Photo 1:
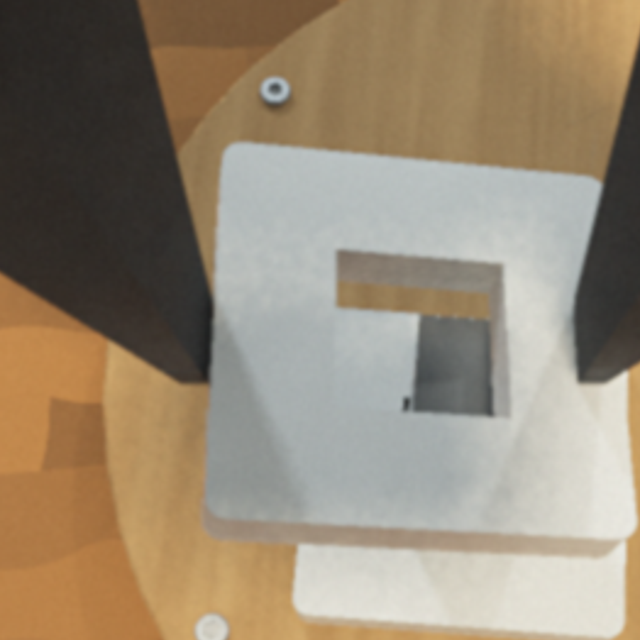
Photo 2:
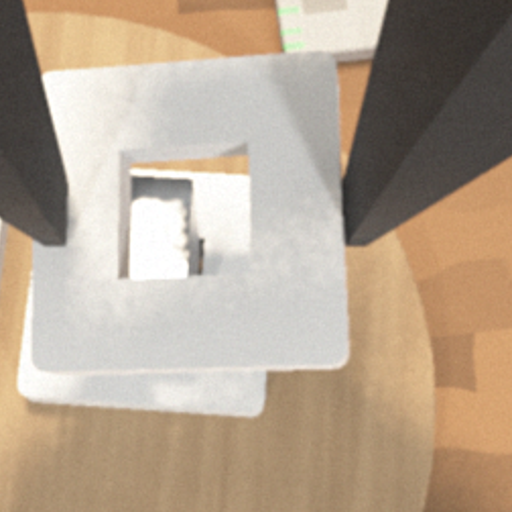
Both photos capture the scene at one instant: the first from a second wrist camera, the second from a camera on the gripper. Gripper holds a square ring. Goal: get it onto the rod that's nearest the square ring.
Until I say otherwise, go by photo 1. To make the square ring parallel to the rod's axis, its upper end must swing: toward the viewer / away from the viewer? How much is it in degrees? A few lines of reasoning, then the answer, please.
If it were straight, the square ring would be seen about 20° from end-on
It's seen about 28° from end-on
Its upper end leans 28 - 20 = 8° away from the viewer, so its lower end points toward the viewer
=> Toward, 8 deg
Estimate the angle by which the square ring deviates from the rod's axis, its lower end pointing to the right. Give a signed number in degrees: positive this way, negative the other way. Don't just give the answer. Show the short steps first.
Lower end at [409, 360]
10 mm back along its center line: [425, 326]
If it were straight, that would be at [412, 333]
The difference has a component of 11.2 px to the right
At about 7.93 px/mm, that's 11.2 / 7.93 = 1.4 mm
Its upper end leans asin(1.4 / 10) = 8° that way, so its lower end points to the left
=> -8
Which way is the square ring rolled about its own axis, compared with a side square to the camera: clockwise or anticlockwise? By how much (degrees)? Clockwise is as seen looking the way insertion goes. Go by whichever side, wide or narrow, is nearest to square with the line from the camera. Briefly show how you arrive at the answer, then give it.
Across its lower end, its midline runs from [210, 346] to [599, 374]
Square to the camera, that would run from [229, 279] to [591, 441]
So it's rolled about 22° anticlockwise
=> Anticlockwise, 22 deg
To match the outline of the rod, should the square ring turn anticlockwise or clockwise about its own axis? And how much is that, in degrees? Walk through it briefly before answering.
Across its lower end, its midline runs from [210, 346] to [599, 374]
Matched to the rod, that would run from [211, 333] to [600, 387]
So it's rolled about 4° anticlockwise
=> Clockwise, 4 deg
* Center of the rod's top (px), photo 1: [487, 387]
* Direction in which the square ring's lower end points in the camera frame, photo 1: [-0.18, 0.43, 0.89]
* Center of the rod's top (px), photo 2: [134, 226]
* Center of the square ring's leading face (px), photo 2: [192, 220]
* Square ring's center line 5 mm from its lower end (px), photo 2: [187, 214]
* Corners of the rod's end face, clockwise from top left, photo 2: [85, 171], [193, 178], [185, 283], [74, 276]
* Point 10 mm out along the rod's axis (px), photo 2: [129, 208]
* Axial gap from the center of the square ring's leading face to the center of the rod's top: 6.8 mm
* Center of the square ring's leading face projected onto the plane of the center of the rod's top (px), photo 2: [194, 232]
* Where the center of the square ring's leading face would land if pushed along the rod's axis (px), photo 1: [408, 377]
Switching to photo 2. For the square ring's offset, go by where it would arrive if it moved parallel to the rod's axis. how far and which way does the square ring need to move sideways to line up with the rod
10.4 mm left
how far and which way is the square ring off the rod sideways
10.4 mm right
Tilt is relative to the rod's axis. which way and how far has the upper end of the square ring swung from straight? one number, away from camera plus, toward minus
-4°
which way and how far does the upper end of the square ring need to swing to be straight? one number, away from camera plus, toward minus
+4°
